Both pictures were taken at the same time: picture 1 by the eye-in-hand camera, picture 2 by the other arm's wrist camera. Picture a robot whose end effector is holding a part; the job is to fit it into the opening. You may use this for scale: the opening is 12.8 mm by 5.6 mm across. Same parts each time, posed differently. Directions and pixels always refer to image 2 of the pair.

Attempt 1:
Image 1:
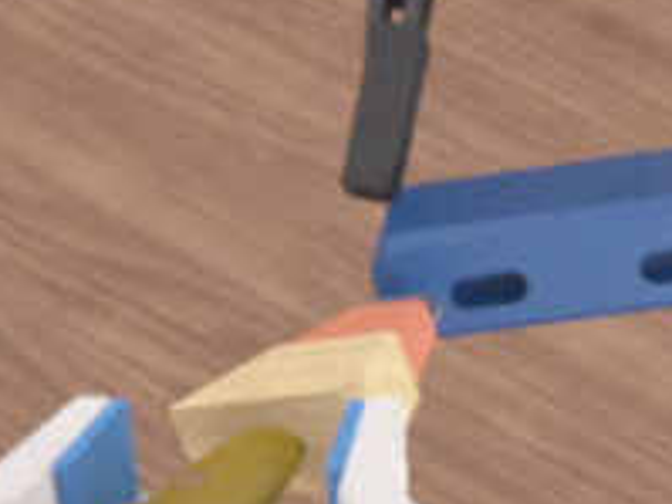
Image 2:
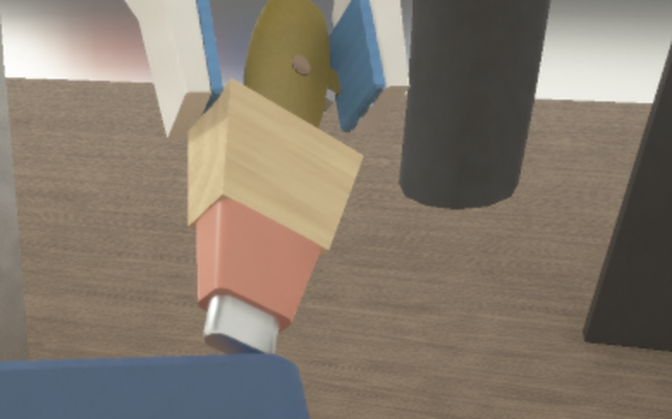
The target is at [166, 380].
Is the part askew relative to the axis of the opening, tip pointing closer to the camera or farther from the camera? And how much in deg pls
closer, 9.8°
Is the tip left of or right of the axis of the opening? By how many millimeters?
right, 11 mm
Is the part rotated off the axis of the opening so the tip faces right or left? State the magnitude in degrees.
left, 19.2°
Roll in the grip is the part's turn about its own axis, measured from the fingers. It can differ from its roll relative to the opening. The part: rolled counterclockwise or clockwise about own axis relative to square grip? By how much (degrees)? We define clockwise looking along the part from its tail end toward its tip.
counterclockwise, 18.3°
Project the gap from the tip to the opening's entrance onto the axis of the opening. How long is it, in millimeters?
4 mm

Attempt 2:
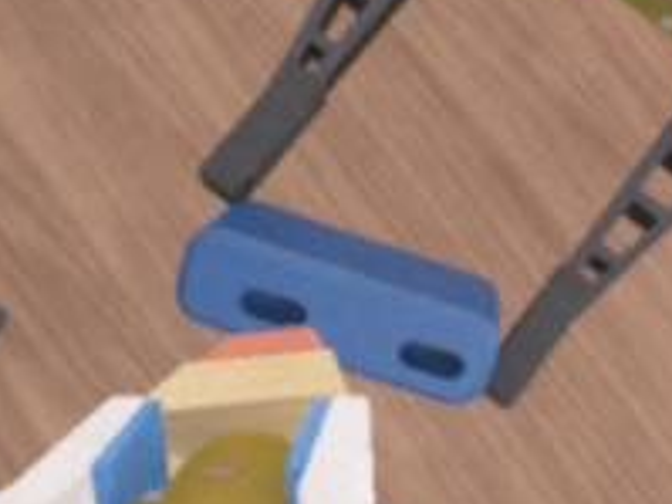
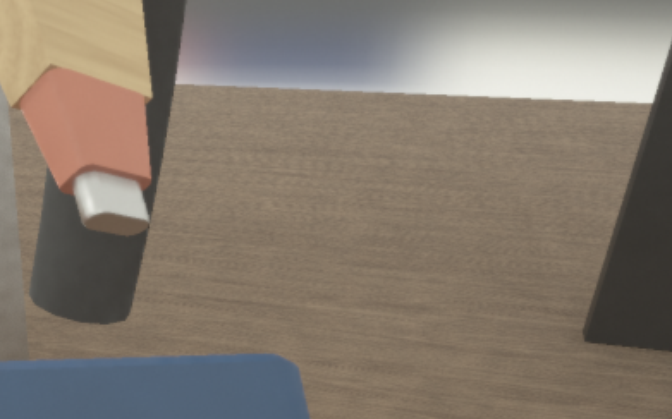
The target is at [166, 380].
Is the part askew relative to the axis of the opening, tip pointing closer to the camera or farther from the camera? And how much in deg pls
farther, 3.7°
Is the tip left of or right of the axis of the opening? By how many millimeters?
left, 3 mm
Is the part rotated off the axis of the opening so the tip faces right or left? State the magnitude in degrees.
right, 5.0°
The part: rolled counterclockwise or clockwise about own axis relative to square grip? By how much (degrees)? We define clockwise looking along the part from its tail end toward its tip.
counterclockwise, 4.3°
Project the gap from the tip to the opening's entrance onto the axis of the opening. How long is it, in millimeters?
24 mm

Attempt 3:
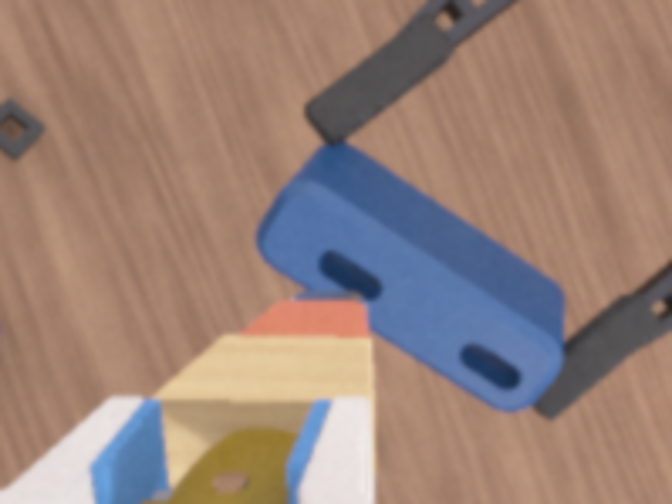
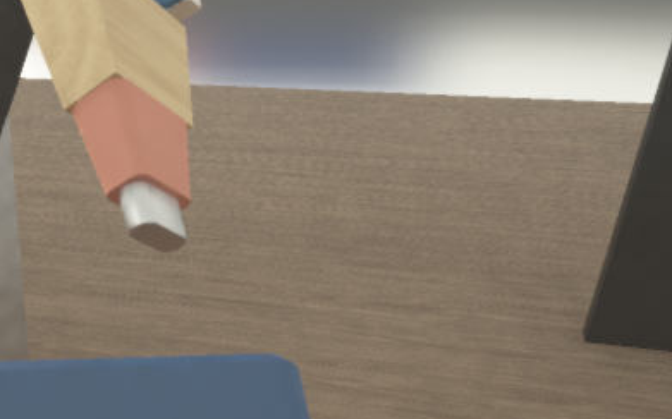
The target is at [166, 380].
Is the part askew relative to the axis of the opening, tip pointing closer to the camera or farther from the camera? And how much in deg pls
farther, 0.9°
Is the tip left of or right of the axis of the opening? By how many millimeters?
right, 3 mm
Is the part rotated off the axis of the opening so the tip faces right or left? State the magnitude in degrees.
right, 2.1°
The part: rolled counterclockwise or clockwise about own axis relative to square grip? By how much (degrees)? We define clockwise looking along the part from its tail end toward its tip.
counterclockwise, 0.4°
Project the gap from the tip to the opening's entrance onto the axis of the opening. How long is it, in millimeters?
21 mm

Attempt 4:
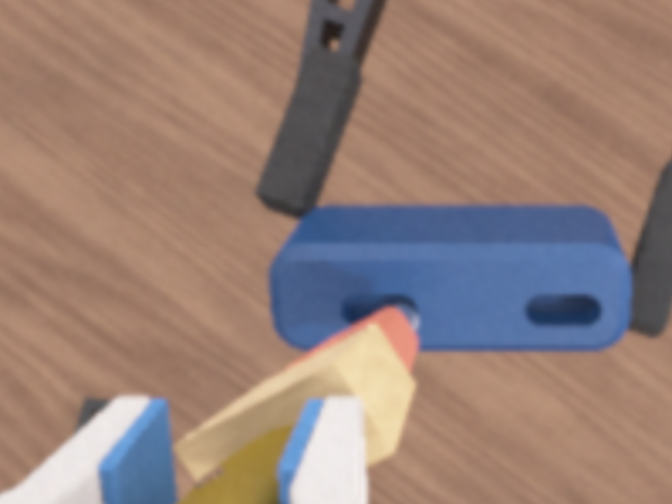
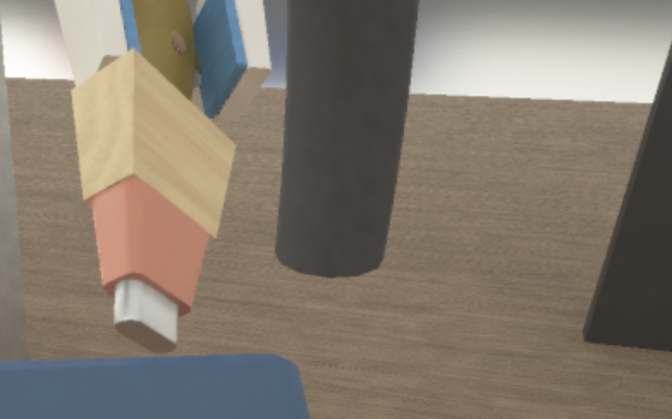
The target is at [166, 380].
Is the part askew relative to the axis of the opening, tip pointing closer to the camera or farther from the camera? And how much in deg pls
closer, 6.5°
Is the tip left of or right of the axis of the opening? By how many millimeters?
left, 2 mm
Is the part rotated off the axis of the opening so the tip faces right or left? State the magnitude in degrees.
left, 11.4°
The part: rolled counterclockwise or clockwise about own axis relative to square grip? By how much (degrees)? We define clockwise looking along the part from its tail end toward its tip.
counterclockwise, 31.6°
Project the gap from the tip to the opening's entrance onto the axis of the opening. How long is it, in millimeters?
7 mm

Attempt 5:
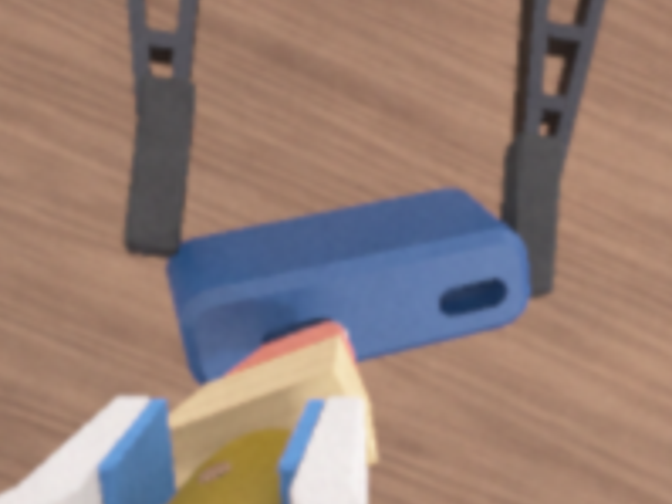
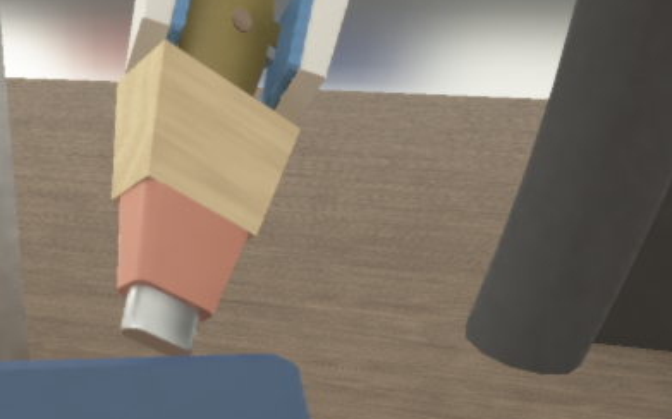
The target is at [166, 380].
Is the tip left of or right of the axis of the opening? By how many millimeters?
left, 1 mm
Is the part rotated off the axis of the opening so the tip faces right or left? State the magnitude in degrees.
left, 21.6°
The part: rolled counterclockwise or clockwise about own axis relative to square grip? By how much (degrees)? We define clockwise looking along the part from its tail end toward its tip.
counterclockwise, 21.0°
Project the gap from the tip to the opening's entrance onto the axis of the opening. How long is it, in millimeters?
5 mm
